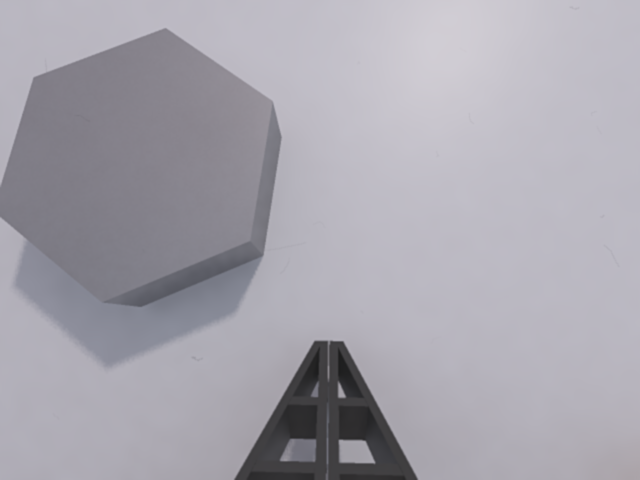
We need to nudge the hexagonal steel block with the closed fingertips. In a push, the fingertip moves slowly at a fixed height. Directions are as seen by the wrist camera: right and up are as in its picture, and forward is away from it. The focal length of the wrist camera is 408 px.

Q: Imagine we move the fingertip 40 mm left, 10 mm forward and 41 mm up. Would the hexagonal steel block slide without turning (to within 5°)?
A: Yes.

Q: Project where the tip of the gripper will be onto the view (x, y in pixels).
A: (197, 212)
